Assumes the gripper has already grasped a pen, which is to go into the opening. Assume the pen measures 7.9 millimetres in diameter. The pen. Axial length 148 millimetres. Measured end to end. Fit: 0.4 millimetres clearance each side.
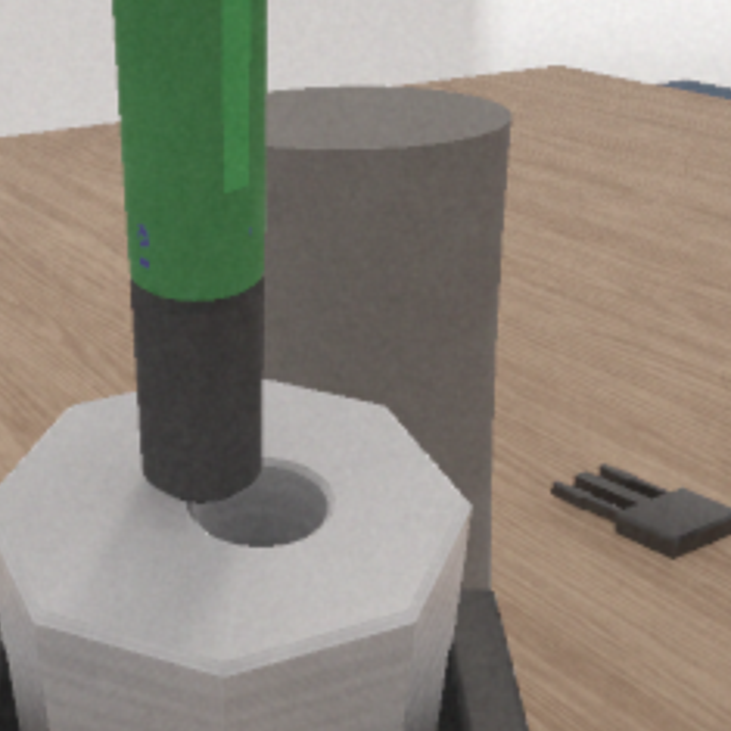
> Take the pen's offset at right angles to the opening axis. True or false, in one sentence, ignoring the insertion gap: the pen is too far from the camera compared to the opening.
True, it is too far from the camera.

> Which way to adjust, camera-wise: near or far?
Near.

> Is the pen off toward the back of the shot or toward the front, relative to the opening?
Toward the back

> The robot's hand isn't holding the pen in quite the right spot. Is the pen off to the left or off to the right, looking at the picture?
It's off to the left.

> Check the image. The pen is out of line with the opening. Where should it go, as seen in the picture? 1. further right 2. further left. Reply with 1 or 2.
1
